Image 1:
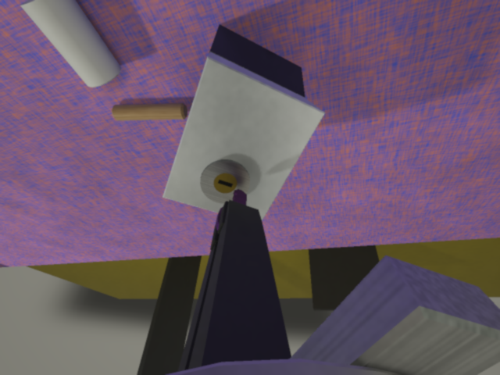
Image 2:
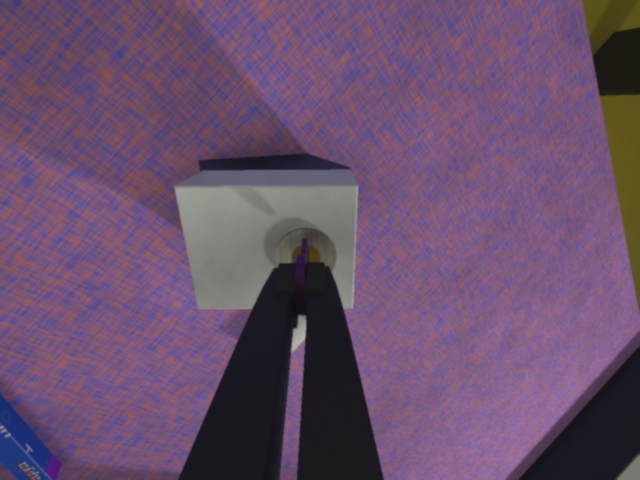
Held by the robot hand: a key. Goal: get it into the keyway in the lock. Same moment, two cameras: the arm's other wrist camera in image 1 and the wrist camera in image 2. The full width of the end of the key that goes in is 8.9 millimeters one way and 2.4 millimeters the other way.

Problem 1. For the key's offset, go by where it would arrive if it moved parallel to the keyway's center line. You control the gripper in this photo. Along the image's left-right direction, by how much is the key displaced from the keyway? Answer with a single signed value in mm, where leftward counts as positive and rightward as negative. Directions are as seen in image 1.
-8.6 mm
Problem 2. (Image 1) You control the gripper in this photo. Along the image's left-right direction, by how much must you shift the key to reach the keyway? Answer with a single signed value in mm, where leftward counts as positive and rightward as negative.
+8.6 mm
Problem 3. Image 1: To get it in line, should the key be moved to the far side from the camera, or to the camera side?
To the camera side, 4.4 mm.
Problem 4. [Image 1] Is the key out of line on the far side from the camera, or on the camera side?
On the far side from the camera, 4.4 mm.
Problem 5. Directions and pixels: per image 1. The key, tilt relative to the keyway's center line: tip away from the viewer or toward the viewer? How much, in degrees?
Away, 3°
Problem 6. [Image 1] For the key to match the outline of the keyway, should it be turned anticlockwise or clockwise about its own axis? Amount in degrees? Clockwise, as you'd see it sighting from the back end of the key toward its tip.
Clockwise, 2°
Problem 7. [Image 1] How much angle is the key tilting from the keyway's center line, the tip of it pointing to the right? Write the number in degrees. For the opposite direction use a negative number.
6
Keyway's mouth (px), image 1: [225, 183]
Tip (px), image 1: [239, 191]
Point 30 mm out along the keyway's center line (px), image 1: [226, 212]
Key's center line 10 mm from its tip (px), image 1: [239, 199]
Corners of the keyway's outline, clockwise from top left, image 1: [219, 179], [233, 183], [231, 187], [217, 183]
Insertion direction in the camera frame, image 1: [-0.11, -0.52, 0.85]
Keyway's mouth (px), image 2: [306, 257]
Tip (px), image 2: [305, 243]
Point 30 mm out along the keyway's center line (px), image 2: [303, 288]
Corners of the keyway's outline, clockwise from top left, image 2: [303, 249], [308, 249], [309, 265], [303, 265]
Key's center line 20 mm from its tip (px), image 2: [303, 266]
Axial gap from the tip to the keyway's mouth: 3.7 mm
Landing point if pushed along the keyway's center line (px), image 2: [306, 240]
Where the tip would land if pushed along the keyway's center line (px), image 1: [239, 188]
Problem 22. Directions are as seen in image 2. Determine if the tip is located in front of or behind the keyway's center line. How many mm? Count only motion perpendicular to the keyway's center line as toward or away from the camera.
In front, 9.6 mm
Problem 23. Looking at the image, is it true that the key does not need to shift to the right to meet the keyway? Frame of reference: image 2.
No
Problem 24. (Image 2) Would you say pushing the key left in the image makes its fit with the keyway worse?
Yes
